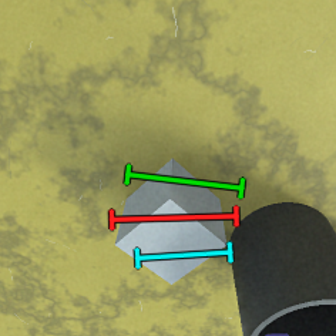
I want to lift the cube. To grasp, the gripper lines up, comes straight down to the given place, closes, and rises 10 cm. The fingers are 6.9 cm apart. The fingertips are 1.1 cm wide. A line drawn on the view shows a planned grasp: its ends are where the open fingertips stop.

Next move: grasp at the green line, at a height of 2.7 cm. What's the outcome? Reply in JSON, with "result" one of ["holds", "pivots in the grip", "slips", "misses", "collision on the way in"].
{"result": "slips"}
